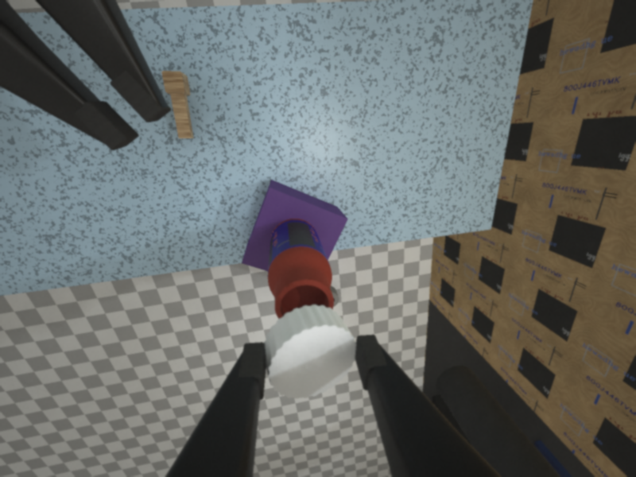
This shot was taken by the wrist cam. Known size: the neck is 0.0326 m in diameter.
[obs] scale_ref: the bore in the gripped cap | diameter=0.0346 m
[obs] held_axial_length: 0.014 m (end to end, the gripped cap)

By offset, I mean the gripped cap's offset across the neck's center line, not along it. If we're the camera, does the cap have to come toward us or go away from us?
toward us

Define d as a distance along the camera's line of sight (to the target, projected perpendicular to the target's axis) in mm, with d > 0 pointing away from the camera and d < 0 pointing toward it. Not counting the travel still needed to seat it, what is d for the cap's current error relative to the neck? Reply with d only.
1

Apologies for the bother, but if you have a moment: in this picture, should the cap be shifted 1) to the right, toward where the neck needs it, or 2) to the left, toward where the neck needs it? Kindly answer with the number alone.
1

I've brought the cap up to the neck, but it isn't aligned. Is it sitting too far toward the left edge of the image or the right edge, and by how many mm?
The left edge, 2 mm

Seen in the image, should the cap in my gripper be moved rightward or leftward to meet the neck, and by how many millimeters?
Rightward, 2 mm

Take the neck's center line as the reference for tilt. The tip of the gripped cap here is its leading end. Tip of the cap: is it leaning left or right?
Left.

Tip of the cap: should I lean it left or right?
Right.

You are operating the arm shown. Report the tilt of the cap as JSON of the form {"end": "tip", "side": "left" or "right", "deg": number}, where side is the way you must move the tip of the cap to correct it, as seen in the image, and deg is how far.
{"end": "tip", "side": "right", "deg": 11}
